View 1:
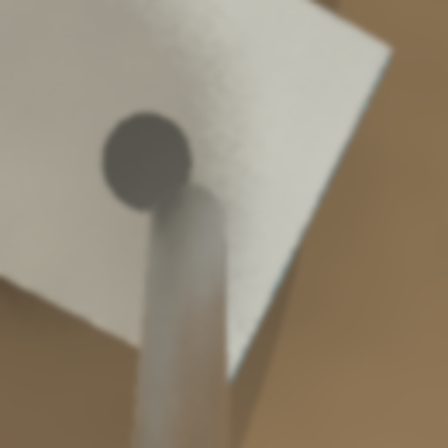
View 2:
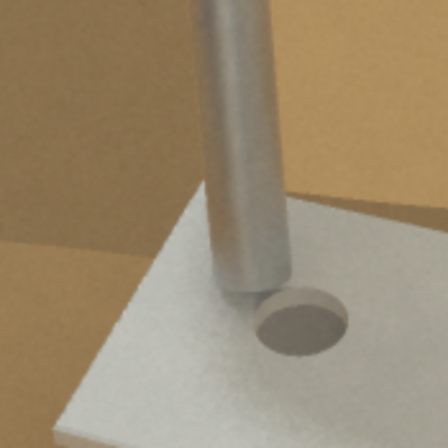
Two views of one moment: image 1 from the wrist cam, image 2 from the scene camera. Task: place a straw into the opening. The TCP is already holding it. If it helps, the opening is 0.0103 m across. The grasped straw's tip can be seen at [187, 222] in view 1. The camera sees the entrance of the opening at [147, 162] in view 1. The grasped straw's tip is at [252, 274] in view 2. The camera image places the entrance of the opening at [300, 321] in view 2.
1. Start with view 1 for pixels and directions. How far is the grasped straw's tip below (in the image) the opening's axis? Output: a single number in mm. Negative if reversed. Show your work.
Tip at [187, 222], opening at [147, 162]
Gap along the axis ≈ 1.6 mm
Pushed straight in, it lands at [187, 222]
Its miss has a component of 59.9 px down in the image
Scale that way ≈ 9.68 px/mm
Offset = 59.9 / 9.68 = 6.2 mm
So: 6.2
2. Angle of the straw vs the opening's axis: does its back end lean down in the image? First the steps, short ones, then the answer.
Tip at [187, 222]
30 mm back along its center line: [184, 341]
If it were straight, that would be at [189, 234]
The difference has a component of 108.5 px down in the image
At about 10.97 px/mm, that's 108.5 / 10.97 = 9.9 mm
Its back end leans asin(9.9 / 30) = 19° that way, so its tip points up in the image
So: Yes
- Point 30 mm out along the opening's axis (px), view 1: [141, 162]
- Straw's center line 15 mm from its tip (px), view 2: [241, 147]
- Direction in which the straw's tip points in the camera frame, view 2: [0.09, 0.95, 0.30]
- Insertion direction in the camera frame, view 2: [0.10, 0.80, 0.60]
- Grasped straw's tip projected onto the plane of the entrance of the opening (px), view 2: [253, 285]
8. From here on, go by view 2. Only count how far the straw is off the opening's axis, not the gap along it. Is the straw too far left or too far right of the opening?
left
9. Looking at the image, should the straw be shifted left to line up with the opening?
No
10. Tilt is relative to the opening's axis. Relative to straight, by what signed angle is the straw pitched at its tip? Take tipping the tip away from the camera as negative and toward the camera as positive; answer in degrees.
+19°
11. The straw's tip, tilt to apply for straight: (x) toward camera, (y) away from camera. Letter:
y
